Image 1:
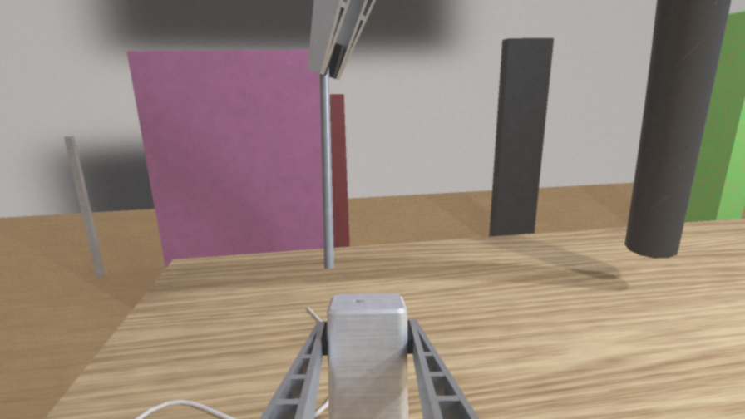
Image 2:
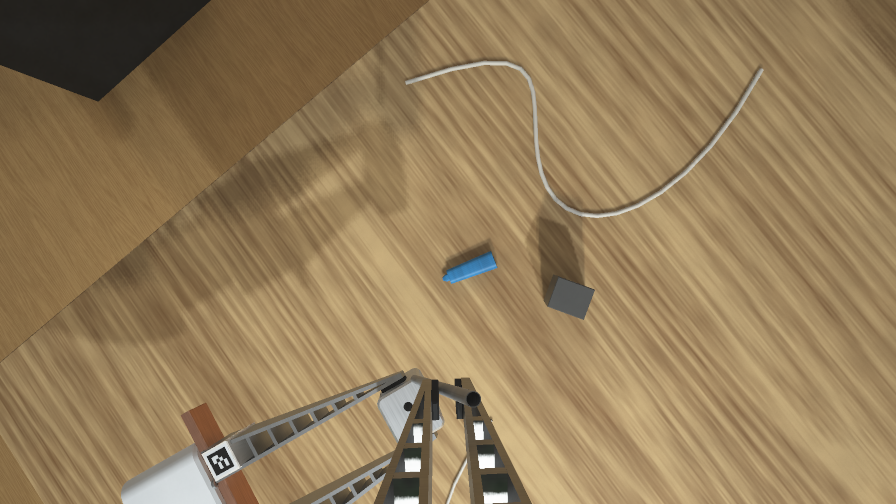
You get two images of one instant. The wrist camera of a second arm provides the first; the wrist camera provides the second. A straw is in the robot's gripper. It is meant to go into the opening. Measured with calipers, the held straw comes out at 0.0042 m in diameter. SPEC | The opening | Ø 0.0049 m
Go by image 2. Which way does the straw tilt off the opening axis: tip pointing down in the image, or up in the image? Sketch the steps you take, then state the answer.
Tip at (414, 379)
50 mm back along its center line: (429, 383)
If it were straight, that would be at (416, 394)
The difference has a component of 9.9 px up in the image
At about 2.46 px/mm, that's 9.9 / 2.46 = 4.0 mm
Its tail end leans asin(4.0 / 50) = 5° that way, so its tip points down in the image
Answer: Down
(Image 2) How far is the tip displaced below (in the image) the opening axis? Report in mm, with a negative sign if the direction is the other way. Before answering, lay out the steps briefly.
Tip at (414, 379), opening at (408, 406)
Gap along the axis ≈ 11.7 mm
Pushed straight in, it lands at (414, 376)
Its miss has a component of 30.3 px up in the image
Scale that way ≈ 1.91 px/mm
Offset = 30.3 / 1.91 = 15.9 mm
Answer: -15.9
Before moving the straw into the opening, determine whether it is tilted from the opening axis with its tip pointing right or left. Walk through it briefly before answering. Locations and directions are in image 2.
Tip at (414, 379)
50 mm back along its center line: (429, 383)
If it were straight, that would be at (416, 394)
The difference has a component of 12.3 px right
At about 2.41 px/mm, that's 12.3 / 2.41 = 5.1 mm
Its tail end leans asin(5.1 / 50) = 6° that way, so its tip points left
Answer: Left
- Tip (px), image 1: (329, 268)
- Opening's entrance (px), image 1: (357, 301)
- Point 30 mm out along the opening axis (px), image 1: (356, 226)
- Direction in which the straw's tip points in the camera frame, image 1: [0.03, 1.00, -0.09]
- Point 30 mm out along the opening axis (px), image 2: (408, 418)
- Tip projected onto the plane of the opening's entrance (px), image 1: (329, 295)
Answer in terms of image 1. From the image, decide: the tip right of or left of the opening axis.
Left
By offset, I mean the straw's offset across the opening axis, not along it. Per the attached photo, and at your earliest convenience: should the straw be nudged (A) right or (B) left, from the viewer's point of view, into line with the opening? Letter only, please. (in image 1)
A
